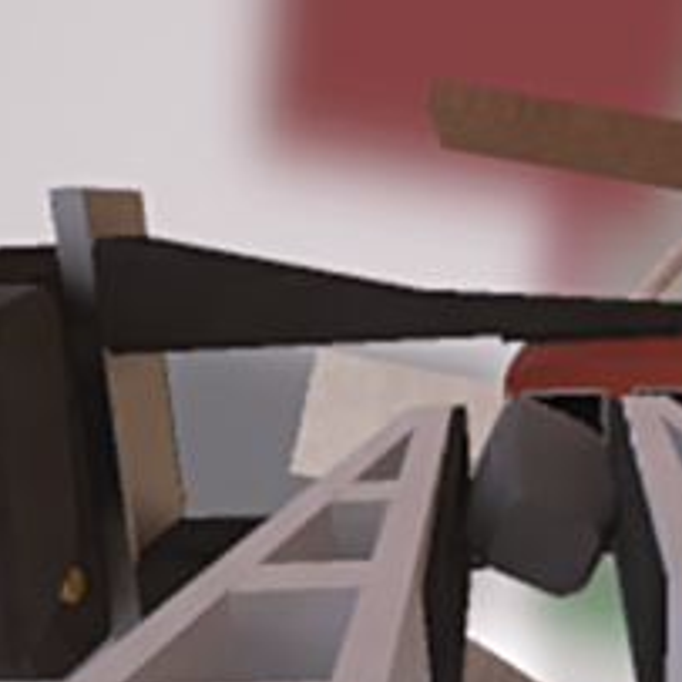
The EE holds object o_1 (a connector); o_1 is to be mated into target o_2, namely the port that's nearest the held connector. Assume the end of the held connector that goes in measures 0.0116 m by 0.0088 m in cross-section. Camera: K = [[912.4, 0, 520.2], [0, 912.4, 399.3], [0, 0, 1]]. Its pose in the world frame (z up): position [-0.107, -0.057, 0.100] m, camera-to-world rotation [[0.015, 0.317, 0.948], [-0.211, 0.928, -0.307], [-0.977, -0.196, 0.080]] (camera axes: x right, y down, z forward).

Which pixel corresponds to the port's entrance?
(564, 416)
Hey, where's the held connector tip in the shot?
(537, 427)
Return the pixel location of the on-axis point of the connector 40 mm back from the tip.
(542, 529)
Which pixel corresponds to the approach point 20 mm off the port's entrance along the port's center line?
(557, 448)
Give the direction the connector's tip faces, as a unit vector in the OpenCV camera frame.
[0.01, -0.22, 0.97]
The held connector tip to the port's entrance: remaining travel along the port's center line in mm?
Hard to tell from nearly end-on: about 14 to 30 mm. A look from the side would help.
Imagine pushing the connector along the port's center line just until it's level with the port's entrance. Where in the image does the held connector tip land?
(546, 403)
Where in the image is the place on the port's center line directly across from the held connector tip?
(559, 442)
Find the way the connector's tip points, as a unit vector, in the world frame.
[0.85, -0.51, 0.11]
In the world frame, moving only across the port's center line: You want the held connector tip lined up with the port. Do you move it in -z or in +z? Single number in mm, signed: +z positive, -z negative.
-3.3
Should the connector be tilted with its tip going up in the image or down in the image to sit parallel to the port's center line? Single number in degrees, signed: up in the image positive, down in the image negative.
-1.1
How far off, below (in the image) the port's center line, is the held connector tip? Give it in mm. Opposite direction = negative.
-2.1
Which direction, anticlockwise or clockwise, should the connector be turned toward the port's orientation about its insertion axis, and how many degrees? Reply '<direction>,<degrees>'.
anticlockwise,27.1
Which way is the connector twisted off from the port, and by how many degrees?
Clockwise, 27.1°
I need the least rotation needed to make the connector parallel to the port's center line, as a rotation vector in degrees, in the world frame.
[3, 4, 0]
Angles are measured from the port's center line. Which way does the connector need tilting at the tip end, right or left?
Right
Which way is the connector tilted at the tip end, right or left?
Left
